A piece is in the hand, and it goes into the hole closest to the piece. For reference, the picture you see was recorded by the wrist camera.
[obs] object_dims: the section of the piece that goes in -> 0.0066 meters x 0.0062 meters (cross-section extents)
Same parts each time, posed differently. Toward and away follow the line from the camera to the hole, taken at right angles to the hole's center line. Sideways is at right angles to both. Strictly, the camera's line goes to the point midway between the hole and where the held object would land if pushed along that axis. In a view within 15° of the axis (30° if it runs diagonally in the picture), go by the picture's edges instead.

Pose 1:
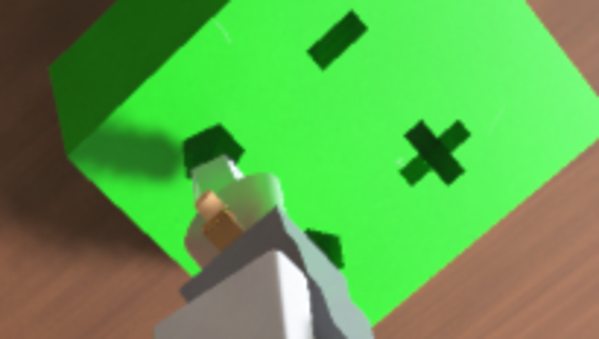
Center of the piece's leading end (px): [216, 182]
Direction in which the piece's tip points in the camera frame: [-0.13, -0.51, 0.85]

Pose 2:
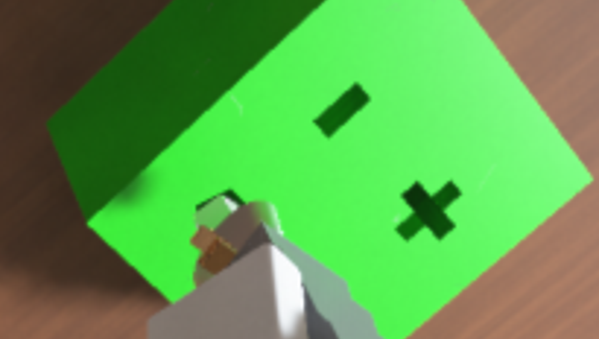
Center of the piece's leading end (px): [219, 222]
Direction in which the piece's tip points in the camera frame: [-0.13, -0.42, 0.90]

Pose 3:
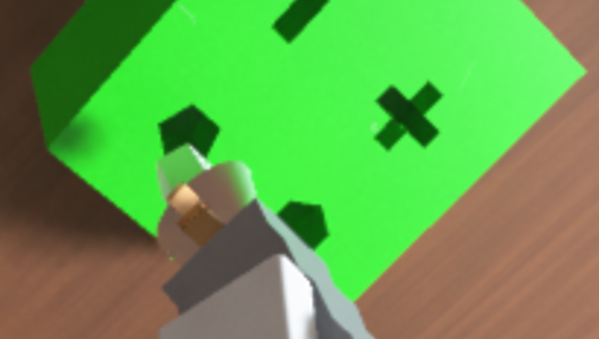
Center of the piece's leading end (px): [181, 171]
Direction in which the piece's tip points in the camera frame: [-0.22, -0.53, 0.82]

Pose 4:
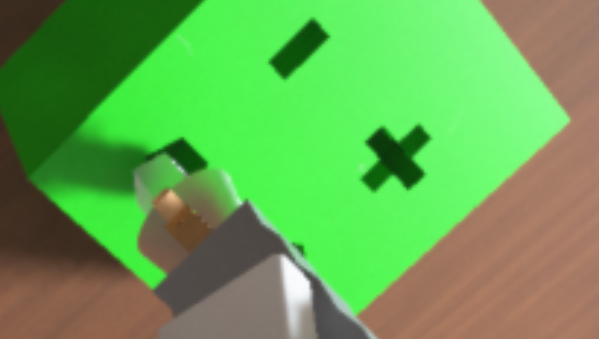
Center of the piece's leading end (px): [158, 180]
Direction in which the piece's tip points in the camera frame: [-0.28, -0.50, 0.82]

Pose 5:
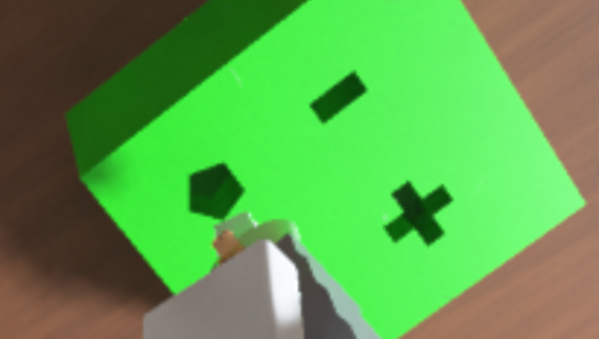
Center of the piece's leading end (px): [238, 238]
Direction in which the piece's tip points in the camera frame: [-0.09, -0.39, 0.92]

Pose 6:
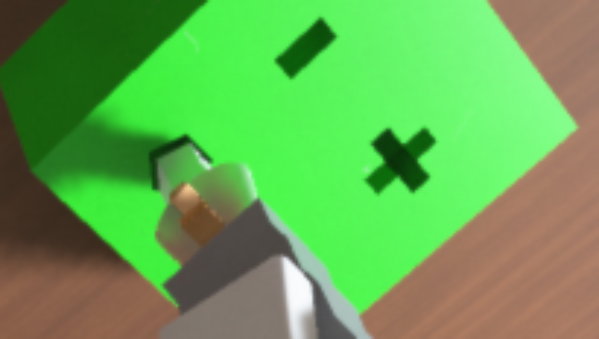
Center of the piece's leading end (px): [181, 171]
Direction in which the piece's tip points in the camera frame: [-0.22, -0.53, 0.82]

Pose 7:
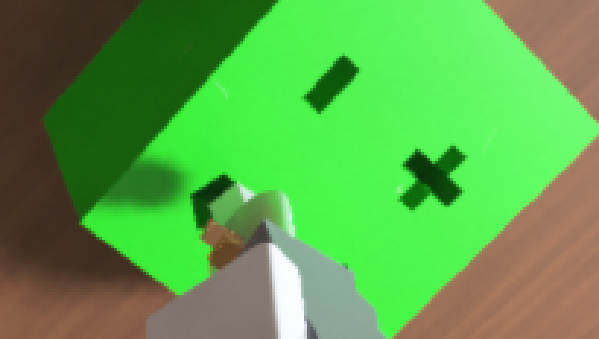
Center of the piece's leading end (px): [237, 210]
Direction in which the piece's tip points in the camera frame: [-0.08, -0.45, 0.89]

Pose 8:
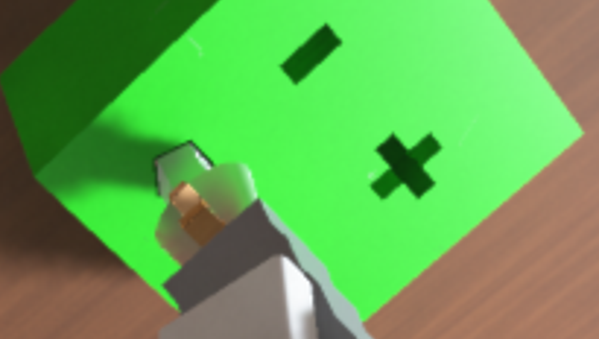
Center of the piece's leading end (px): [181, 171]
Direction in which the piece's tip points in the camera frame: [-0.22, -0.53, 0.82]
